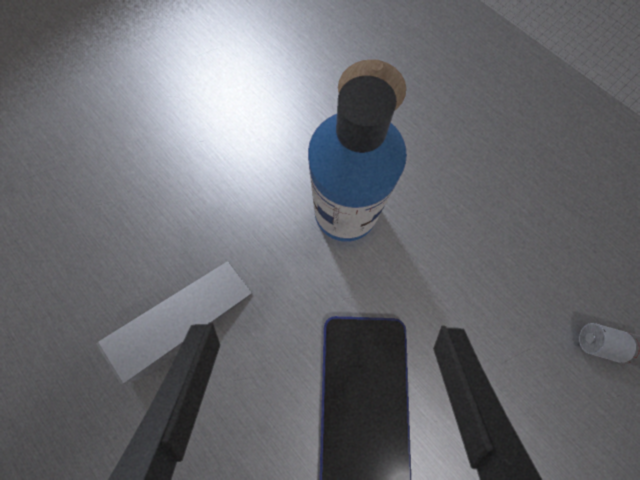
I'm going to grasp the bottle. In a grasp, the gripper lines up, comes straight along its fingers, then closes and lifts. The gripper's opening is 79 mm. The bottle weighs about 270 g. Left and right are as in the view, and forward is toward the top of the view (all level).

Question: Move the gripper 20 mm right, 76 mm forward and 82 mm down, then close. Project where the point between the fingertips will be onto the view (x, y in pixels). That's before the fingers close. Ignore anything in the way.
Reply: (354, 210)

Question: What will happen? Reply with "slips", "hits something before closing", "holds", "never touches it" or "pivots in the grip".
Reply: slips

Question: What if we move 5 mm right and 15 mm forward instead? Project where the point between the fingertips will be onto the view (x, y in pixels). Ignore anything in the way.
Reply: (338, 294)

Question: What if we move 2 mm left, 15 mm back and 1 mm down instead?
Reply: (320, 378)
